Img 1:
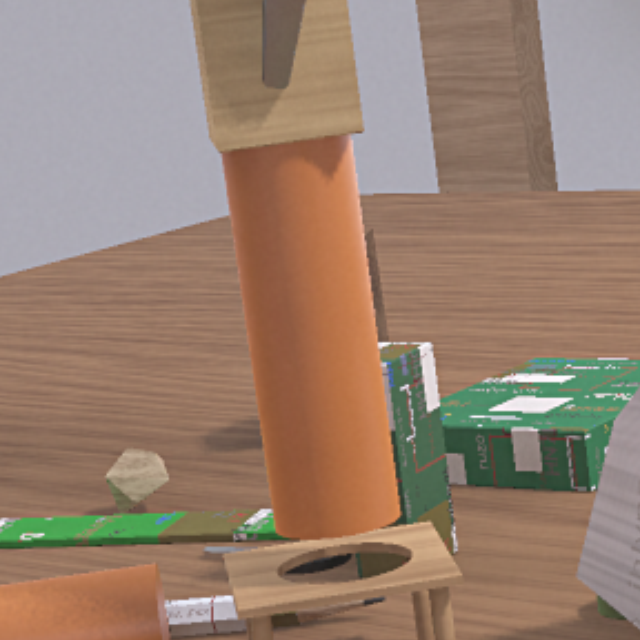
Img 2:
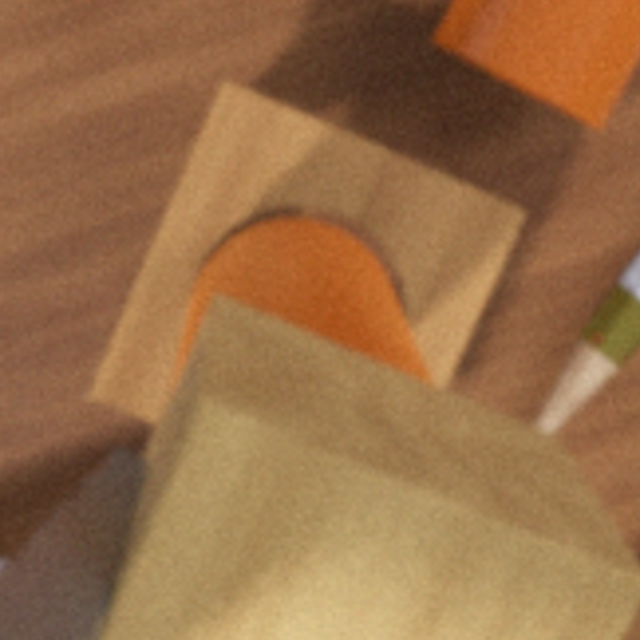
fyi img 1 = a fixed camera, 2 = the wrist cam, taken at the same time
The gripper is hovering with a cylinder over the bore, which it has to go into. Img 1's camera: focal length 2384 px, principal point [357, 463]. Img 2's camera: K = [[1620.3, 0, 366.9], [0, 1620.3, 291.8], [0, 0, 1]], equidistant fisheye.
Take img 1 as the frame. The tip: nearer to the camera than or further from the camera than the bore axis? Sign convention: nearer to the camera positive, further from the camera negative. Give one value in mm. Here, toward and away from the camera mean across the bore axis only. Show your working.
Tip at [337, 521], bore at [344, 562]
Gap along the axis ≈ 11.1 mm
Pushed straight in, it lands at [343, 564]
Its miss has a component of 1.5 px nearer to the camera
Scale that way ≈ 1.11 px/mm
Offset = 1.5 / 1.11 = 1.4 mm
Final answer: 1.4
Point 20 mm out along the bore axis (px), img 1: [334, 485]
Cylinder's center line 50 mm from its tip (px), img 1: [310, 322]
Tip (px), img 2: [292, 321]
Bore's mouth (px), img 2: [298, 312]
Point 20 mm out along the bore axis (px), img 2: [300, 339]
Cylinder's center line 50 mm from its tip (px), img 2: [301, 406]
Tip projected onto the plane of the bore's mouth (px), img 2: [291, 307]
